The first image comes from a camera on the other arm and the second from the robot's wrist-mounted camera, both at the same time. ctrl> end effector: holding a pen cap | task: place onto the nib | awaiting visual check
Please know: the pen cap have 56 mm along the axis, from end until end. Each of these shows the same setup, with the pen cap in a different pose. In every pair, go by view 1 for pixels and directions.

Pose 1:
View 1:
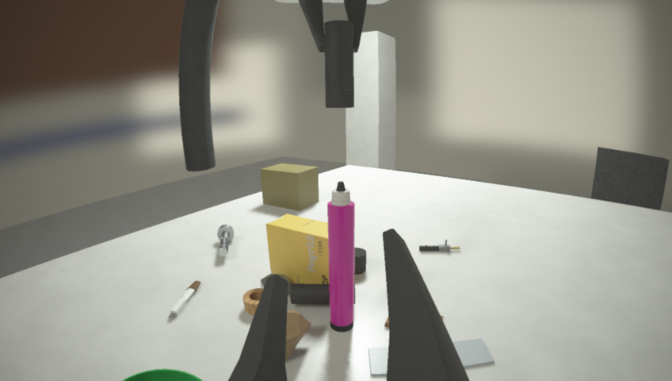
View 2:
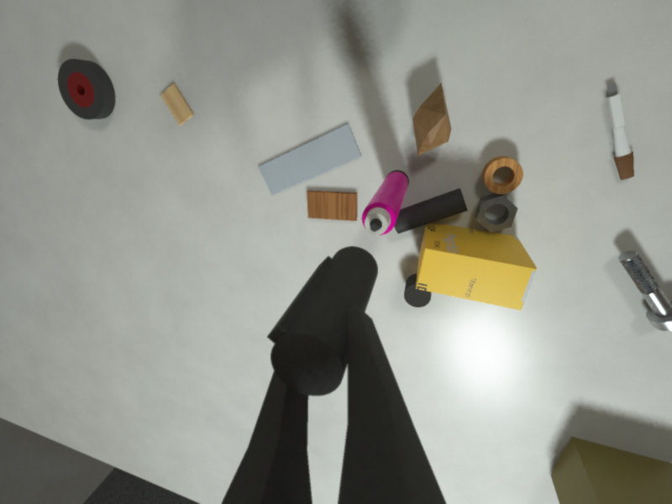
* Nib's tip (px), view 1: (340, 181)
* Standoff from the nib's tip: 50 mm

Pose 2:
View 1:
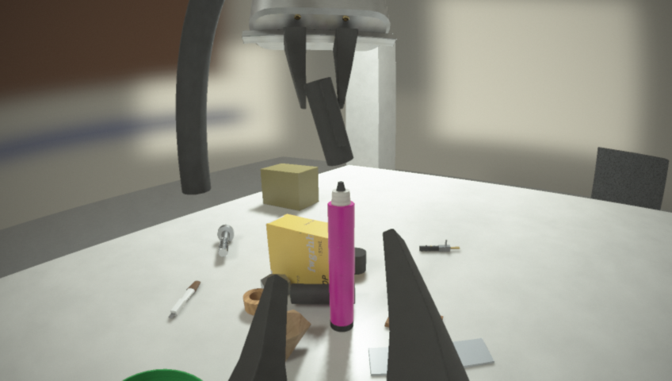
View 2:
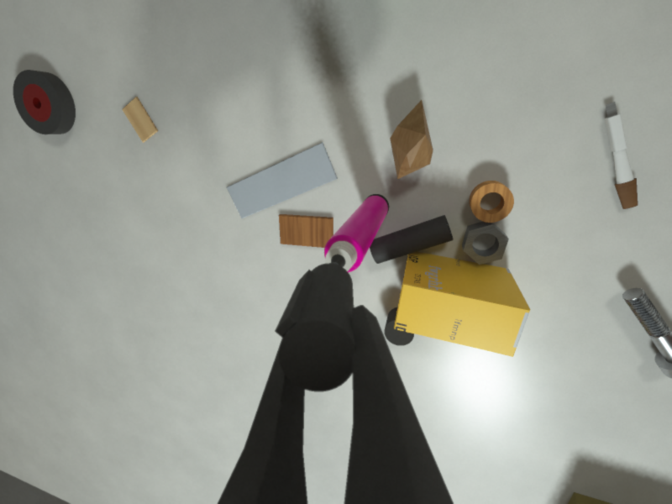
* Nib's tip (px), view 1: (340, 181)
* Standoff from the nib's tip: 13 mm

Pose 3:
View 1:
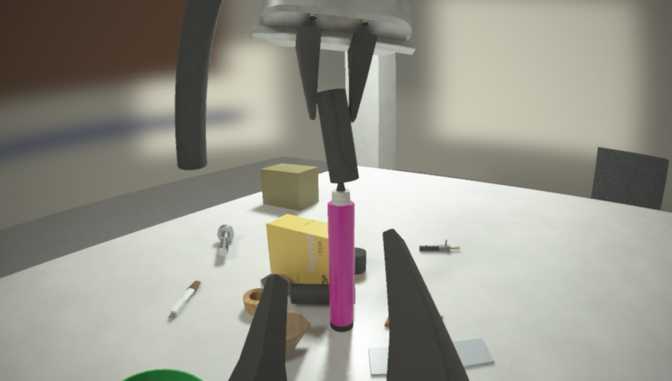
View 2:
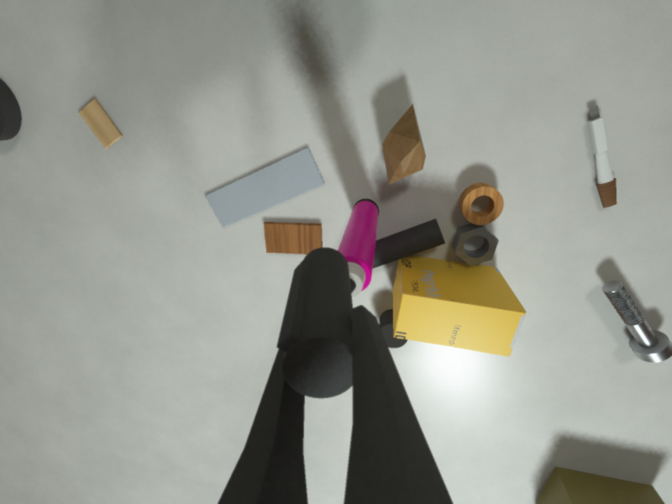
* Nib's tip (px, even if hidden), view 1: (340, 181)
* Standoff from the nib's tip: 4 mm

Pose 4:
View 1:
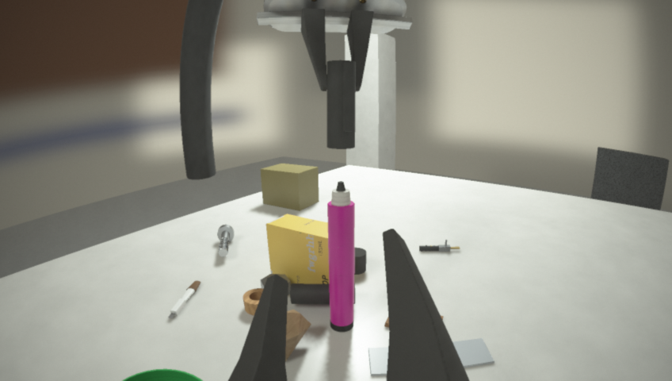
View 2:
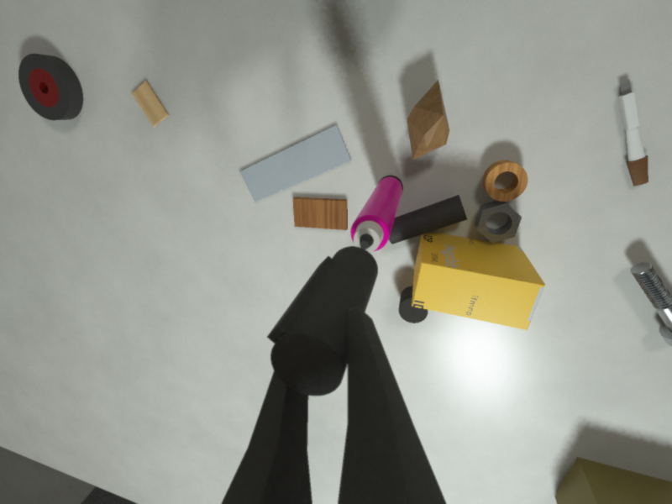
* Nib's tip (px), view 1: (340, 181)
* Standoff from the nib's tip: 23 mm

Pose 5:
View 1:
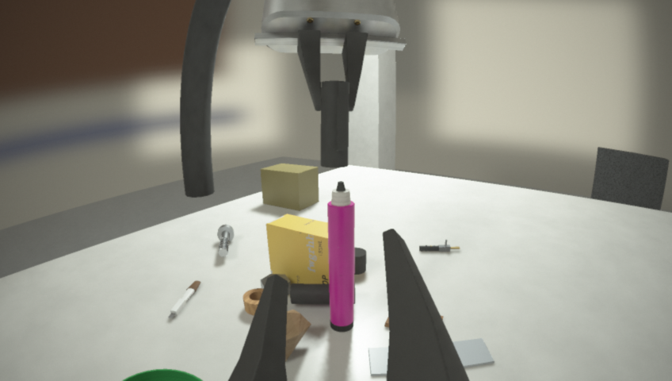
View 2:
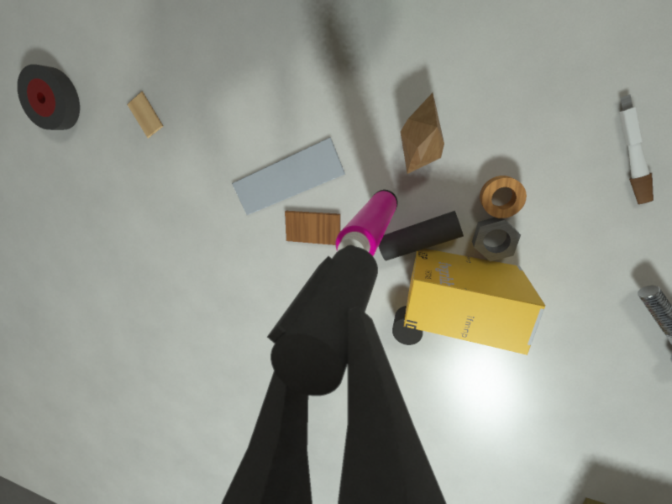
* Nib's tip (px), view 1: (340, 181)
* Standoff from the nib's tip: 10 mm
